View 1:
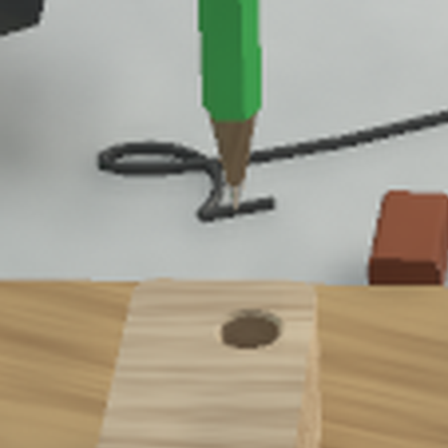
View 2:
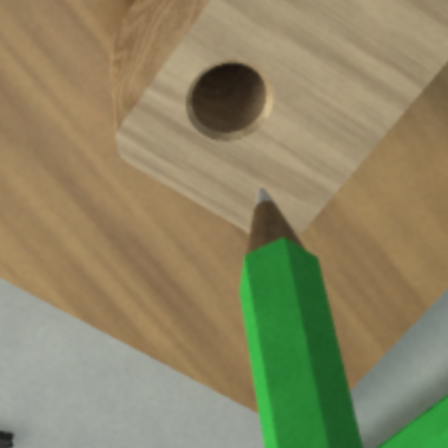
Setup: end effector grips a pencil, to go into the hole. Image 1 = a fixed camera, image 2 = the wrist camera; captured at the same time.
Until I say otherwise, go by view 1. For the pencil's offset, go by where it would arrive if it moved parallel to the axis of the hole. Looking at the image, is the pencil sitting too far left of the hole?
Yes
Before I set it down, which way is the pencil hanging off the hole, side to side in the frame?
Left
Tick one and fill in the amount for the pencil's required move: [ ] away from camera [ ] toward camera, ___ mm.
Away from camera, 2.0 mm
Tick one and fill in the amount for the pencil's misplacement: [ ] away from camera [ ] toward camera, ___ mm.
Toward camera, 2.0 mm
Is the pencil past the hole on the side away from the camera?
No
